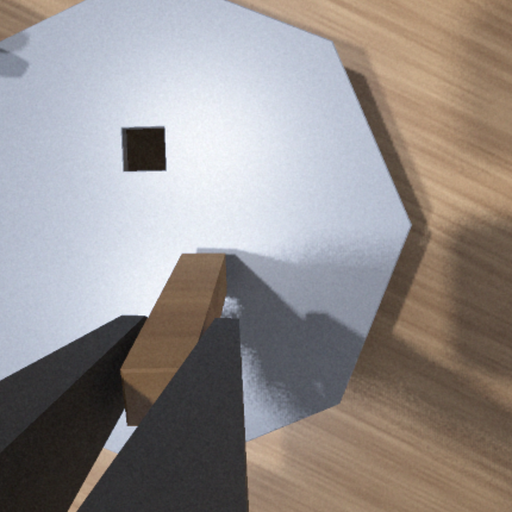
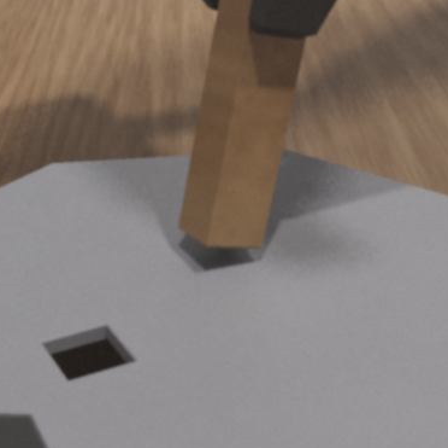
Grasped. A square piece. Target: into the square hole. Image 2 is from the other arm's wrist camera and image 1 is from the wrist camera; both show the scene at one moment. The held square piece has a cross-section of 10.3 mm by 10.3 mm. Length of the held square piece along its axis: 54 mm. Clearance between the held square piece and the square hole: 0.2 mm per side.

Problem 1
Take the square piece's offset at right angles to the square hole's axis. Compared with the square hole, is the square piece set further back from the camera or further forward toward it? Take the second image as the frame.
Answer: Further back
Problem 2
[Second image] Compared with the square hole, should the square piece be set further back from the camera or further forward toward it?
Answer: Further forward
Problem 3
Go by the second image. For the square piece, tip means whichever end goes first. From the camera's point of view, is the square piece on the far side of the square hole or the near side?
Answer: The far side
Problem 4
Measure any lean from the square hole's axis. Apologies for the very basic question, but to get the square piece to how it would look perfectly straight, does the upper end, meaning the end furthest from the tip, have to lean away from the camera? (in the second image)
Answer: No
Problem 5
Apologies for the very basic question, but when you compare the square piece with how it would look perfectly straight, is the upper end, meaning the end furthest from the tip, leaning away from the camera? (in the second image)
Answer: Yes
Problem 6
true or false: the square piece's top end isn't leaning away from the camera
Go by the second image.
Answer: false
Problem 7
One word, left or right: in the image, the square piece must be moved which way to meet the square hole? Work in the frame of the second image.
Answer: left
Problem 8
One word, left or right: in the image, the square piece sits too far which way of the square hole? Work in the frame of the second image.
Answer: right
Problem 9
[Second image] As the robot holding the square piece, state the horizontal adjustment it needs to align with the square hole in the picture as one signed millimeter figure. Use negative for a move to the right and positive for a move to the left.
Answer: +20.7 mm
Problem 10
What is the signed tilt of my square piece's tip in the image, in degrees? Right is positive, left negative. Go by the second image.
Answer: -10°
